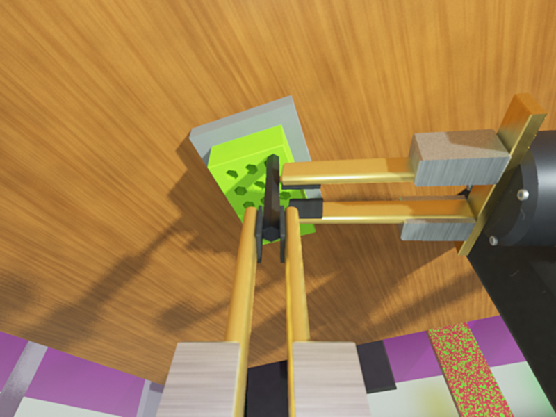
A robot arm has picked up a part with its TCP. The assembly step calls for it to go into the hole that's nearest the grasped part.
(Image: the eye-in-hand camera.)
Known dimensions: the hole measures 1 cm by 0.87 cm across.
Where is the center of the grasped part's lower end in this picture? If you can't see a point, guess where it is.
(273, 159)
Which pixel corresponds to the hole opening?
(270, 163)
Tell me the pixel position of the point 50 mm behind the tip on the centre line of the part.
(272, 200)
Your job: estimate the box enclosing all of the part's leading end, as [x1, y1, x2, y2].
[268, 154, 278, 164]
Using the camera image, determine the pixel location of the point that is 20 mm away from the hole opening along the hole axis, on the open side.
(271, 182)
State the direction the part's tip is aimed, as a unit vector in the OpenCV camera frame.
[0.00, -0.57, 0.82]
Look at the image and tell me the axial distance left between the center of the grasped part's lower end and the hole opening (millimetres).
0.9 mm
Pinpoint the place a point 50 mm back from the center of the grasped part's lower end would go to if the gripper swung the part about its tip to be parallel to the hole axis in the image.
(276, 212)
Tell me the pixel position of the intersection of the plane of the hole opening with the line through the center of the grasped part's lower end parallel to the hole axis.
(273, 158)
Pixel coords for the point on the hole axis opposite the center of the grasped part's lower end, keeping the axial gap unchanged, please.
(270, 164)
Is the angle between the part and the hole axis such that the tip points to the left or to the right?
right
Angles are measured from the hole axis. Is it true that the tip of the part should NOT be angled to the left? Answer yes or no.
no
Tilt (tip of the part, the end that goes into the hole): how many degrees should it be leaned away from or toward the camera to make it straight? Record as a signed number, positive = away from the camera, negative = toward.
-10°
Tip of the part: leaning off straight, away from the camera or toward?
Away
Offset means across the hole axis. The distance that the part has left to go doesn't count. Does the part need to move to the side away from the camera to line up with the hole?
Yes
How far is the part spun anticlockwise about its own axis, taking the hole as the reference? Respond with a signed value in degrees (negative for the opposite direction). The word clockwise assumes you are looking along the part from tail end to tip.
-18
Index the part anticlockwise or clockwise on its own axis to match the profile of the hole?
anticlockwise
